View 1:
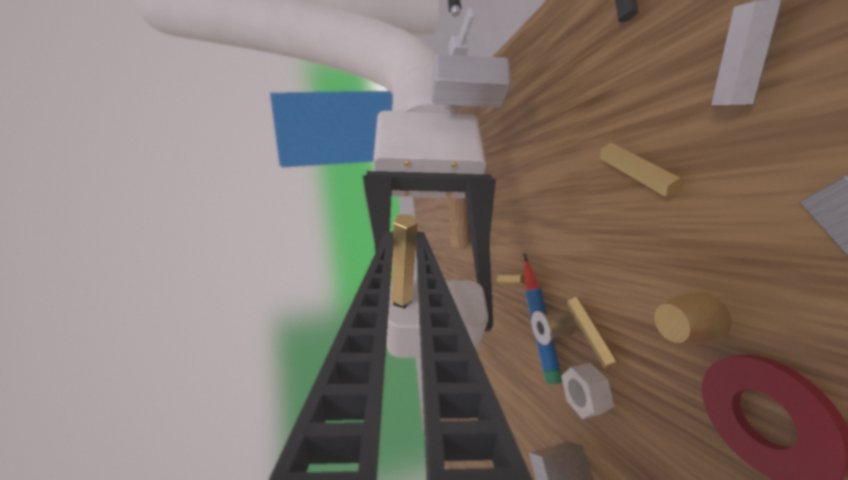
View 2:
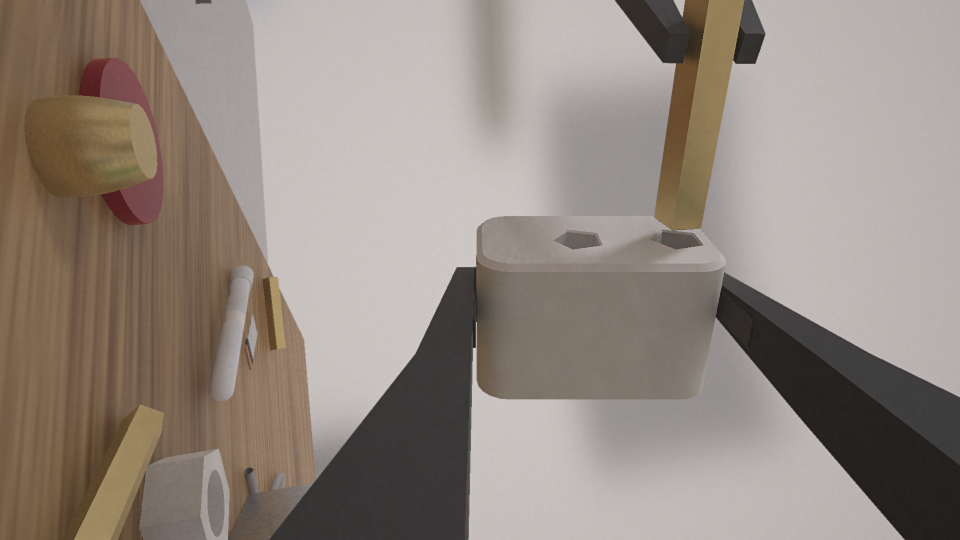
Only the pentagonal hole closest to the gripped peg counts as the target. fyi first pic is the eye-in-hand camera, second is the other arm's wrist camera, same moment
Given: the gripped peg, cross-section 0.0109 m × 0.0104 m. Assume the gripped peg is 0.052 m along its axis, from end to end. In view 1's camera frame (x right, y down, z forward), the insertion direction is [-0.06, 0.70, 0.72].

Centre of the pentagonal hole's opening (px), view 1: [402, 299]
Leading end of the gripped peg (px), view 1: [401, 297]
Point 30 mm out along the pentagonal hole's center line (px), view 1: [403, 264]
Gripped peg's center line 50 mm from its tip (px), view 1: [405, 223]
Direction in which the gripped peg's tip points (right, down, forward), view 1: [-0.07, 0.77, 0.63]
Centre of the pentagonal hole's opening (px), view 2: [676, 239]
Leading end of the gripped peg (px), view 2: [679, 220]
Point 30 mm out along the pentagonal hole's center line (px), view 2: [696, 108]
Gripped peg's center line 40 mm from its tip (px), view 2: [709, 41]
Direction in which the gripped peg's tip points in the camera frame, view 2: [0.02, 0.85, 0.53]
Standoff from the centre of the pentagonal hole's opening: 4.0 mm
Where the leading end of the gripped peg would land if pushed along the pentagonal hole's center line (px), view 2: [676, 236]
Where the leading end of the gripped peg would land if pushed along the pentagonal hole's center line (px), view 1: [401, 302]
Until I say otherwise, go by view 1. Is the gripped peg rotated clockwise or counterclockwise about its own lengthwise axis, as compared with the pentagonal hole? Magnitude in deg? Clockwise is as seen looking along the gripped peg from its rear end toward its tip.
Clockwise, 13.8°
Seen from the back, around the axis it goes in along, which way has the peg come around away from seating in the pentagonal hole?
Clockwise
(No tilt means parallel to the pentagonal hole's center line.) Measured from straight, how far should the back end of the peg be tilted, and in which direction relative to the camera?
6.6°, toward the camera
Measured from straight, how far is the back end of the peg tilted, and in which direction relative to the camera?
6.6°, away from the camera
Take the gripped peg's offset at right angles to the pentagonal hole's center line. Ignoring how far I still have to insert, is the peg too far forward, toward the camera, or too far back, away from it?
It's too far forward.
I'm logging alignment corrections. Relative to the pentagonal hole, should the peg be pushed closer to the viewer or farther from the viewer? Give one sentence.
It should be pushed farther from the viewer.
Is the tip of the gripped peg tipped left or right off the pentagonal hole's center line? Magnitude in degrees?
Left, 1.3°
